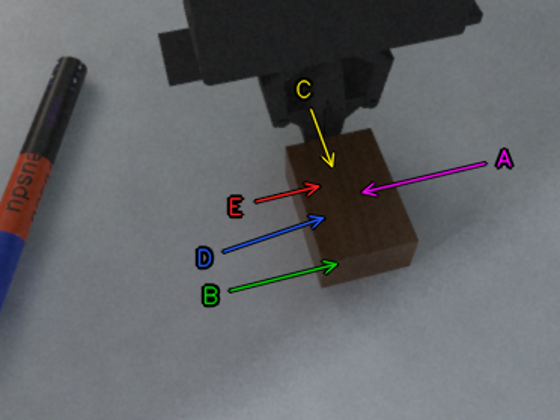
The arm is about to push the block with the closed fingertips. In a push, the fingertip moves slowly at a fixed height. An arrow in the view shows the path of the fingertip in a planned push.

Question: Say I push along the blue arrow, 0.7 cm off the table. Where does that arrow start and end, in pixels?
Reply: From (223, 251) to (322, 218)

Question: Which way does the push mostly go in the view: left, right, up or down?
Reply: right

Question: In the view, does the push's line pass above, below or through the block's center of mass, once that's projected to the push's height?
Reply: Through it

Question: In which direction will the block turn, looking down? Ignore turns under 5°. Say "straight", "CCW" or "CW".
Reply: straight
